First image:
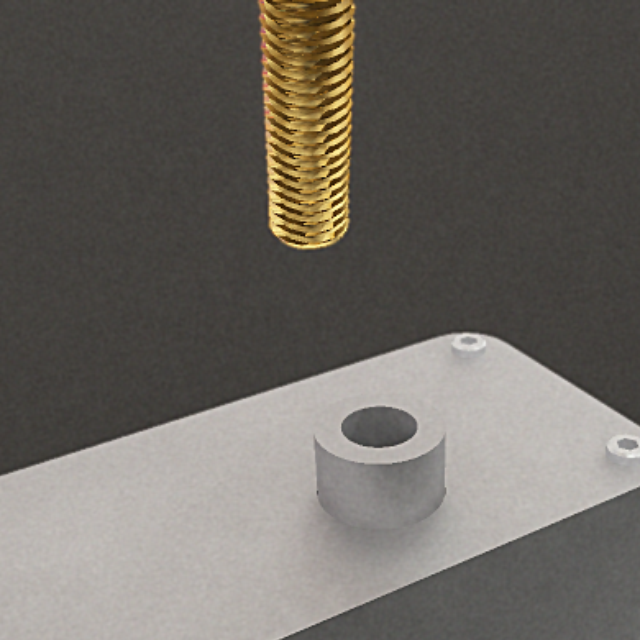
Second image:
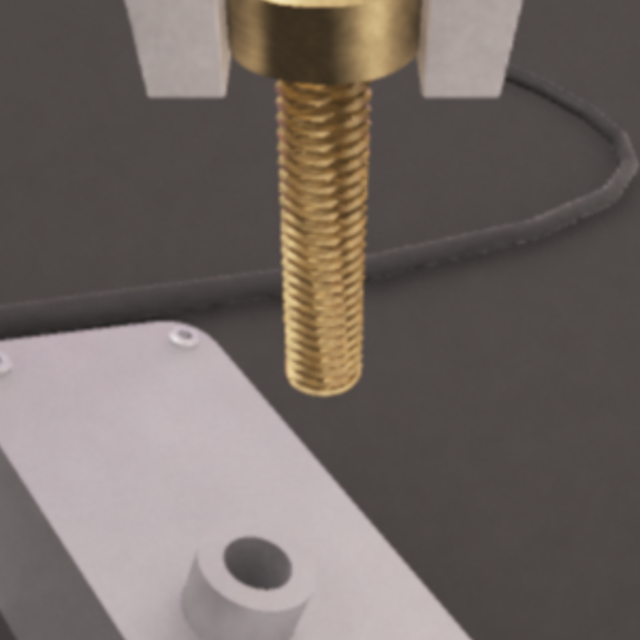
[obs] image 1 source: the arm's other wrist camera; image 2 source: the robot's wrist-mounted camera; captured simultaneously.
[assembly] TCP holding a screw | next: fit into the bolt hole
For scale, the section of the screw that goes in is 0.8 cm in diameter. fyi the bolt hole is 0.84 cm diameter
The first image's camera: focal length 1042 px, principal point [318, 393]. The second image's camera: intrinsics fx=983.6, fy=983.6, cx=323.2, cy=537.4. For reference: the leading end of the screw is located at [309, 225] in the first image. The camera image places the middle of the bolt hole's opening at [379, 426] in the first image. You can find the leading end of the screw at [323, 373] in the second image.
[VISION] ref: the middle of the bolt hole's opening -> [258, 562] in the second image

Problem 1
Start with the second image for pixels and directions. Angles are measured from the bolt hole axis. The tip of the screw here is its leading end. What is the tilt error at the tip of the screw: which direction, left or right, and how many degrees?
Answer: Right, 16°
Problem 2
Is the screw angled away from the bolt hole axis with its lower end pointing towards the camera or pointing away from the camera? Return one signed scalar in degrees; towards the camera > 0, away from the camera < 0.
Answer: -9
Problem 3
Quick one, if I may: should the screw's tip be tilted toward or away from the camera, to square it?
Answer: Toward
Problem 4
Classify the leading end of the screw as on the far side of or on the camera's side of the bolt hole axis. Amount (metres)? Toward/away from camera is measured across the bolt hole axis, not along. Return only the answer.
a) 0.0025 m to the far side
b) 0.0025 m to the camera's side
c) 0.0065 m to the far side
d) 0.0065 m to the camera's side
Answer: c
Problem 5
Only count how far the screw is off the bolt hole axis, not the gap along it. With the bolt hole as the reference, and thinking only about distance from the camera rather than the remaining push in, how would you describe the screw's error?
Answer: Further from the camera than the target
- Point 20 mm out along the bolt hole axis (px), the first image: [375, 257]
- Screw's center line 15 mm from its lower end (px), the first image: [307, 93]
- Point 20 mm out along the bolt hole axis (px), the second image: [310, 433]
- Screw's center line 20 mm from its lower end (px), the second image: [323, 201]
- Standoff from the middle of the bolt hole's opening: 0.0232 m
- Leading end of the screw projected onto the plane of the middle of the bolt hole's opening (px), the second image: [264, 524]
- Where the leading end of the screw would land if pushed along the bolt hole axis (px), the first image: [320, 422]
